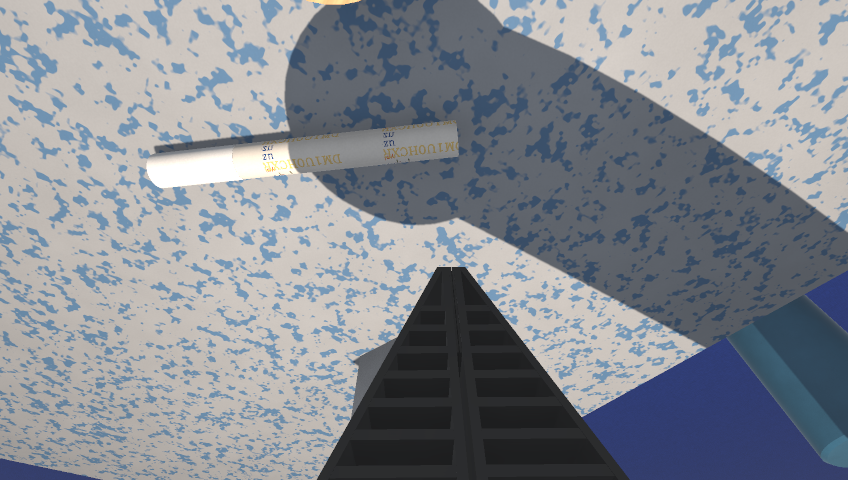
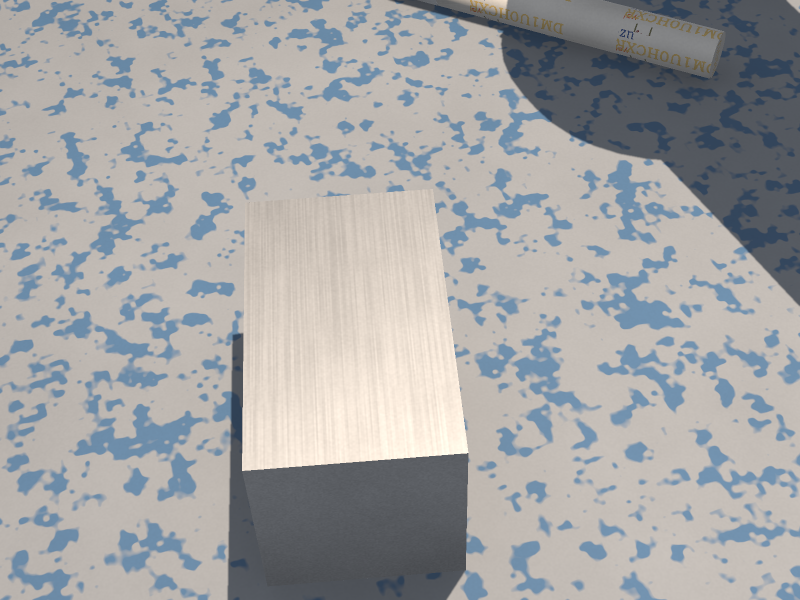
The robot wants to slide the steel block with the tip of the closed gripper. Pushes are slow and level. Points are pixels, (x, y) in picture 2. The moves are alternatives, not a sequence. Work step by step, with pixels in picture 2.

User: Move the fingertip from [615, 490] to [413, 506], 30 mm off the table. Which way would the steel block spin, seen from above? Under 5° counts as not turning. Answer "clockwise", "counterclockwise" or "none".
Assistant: Center of mass: [352, 381]
Looking along the push, its line passes 40 mm left of the center of mass.
Pushing on the left turns it clockwise.
Answer: clockwise

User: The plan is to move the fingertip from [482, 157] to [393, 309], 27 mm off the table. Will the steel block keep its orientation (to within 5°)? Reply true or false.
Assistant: Center of mass: [352, 381]
Looking along the push, its line passes 1 mm left of the center of mass.
That leaves almost no lever to turn it.
Answer: true
